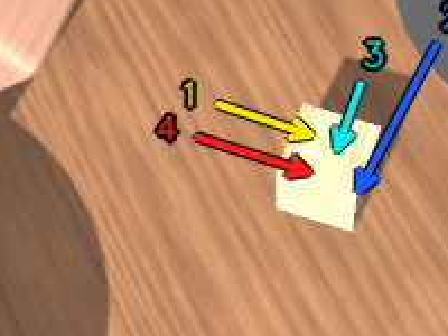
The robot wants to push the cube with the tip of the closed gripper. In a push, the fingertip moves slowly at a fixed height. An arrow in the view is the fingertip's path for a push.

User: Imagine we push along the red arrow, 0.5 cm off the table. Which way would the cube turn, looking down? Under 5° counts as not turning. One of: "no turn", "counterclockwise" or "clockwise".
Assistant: no turn
